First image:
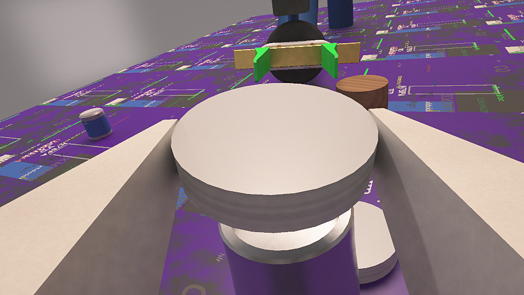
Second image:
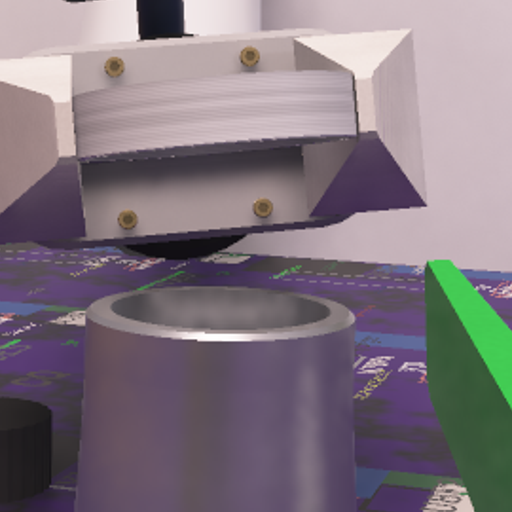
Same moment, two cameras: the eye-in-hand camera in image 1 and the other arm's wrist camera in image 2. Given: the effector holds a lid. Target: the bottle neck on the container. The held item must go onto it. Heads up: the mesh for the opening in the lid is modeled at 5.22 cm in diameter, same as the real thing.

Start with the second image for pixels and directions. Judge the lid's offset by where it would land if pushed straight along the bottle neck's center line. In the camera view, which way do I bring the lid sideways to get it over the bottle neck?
To the right
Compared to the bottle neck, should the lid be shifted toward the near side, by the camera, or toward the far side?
Toward the near side, 12.8 mm.
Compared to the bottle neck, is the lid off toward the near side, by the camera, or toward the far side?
Toward the far side, 12.8 mm.
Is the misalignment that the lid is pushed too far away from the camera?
Yes
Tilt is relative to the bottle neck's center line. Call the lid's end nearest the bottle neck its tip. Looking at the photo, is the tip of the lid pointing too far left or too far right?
It's pointing too far right.
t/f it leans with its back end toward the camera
false
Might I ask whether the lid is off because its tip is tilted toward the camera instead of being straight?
Yes
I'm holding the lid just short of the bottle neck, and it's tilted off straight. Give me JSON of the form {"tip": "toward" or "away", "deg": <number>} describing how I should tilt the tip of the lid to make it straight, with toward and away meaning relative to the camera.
{"tip": "away", "deg": 6}
